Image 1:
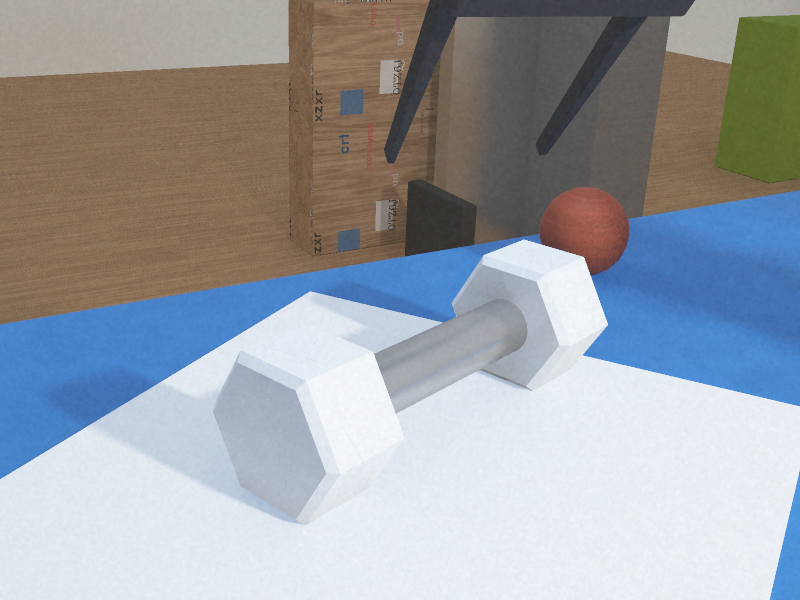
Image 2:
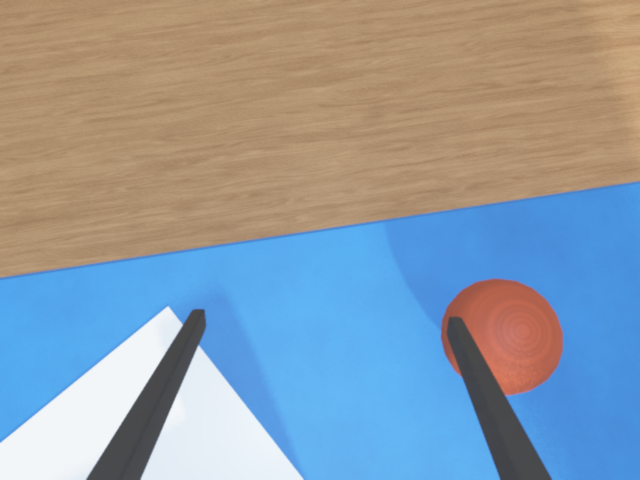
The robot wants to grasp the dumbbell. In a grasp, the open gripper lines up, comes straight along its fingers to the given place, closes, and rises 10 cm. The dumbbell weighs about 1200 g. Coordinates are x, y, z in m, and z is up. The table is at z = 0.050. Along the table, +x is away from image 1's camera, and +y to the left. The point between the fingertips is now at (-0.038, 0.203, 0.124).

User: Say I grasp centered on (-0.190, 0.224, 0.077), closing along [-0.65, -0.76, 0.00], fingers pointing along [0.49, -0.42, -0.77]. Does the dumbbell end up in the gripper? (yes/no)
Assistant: yes
